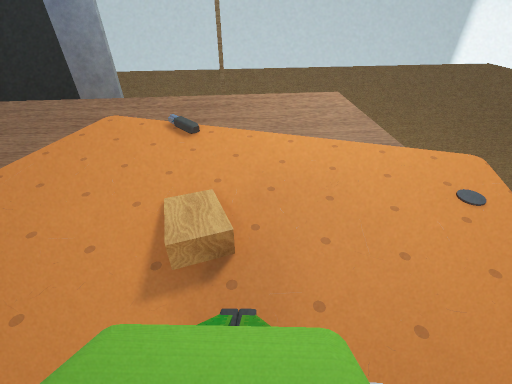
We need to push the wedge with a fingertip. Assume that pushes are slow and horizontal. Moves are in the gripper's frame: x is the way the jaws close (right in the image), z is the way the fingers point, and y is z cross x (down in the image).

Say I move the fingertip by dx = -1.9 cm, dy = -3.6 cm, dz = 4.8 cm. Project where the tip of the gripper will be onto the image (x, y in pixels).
(216, 227)

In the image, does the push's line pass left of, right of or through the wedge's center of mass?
Right of it

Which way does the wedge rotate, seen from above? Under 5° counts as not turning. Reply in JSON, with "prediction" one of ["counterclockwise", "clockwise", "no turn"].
{"prediction": "counterclockwise"}

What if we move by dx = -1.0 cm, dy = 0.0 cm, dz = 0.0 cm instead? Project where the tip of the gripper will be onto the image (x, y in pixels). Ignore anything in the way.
(217, 315)
